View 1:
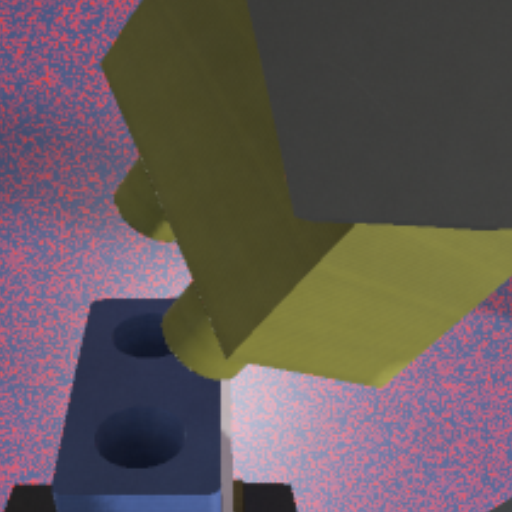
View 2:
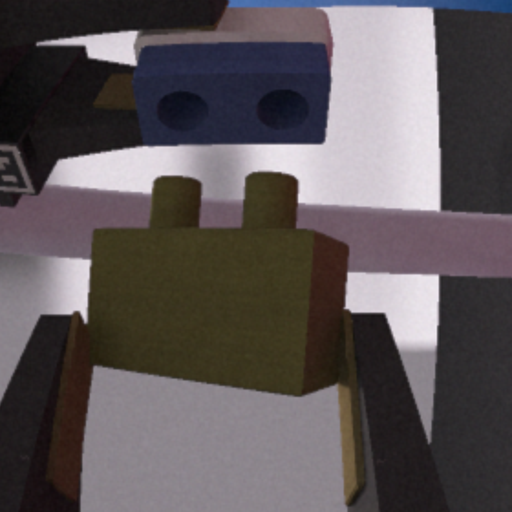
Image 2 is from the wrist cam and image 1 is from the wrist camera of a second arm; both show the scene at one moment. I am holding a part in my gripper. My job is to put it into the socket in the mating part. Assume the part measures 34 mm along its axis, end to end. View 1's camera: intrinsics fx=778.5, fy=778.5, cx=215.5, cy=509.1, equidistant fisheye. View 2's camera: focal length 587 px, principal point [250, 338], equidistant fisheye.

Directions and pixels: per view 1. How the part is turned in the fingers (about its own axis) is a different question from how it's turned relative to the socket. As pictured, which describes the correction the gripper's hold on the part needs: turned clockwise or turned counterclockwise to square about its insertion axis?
It needs to be turned clockwise.
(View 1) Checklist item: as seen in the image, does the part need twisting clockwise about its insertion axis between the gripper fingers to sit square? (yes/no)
Yes
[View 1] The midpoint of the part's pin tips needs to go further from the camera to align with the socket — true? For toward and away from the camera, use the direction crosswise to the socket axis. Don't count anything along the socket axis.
Yes
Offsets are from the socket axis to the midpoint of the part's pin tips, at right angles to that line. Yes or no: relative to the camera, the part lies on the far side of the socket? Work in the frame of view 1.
No
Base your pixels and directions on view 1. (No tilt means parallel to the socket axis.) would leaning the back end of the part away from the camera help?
yes
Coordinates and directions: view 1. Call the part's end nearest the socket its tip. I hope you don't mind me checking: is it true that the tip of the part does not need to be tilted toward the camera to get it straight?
No
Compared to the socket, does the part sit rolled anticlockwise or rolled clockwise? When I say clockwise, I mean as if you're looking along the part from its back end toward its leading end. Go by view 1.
Anticlockwise
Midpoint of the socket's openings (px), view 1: [146, 381]
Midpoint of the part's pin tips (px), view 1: [171, 277]
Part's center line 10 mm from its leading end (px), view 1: [228, 206]
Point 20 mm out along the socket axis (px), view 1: [135, 222]
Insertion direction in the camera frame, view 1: [0.00, 0.67, 0.74]
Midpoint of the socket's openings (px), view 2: [232, 110]
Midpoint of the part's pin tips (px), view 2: [223, 177]
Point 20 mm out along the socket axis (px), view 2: [229, 186]
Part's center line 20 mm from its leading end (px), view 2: [214, 294]
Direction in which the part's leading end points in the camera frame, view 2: [0.07, -1.00, -0.07]
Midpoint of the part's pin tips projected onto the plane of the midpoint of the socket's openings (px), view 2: [225, 124]
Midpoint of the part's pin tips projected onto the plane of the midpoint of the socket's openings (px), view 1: [175, 388]
